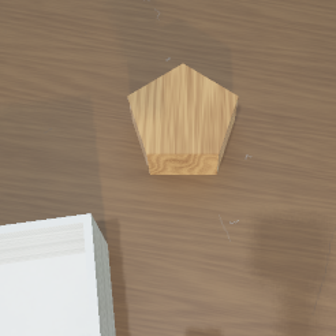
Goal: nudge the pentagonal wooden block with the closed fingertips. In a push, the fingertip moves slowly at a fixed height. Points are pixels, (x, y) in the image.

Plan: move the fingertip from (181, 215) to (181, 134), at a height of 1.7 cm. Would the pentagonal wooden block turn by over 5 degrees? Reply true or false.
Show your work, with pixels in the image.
In the image, it goes mostly up.
The center of mass is at (183, 123).
The push's line passes through the center of mass.
Pushing up, through the center of mass, slides it with almost no turn.
Answer: false
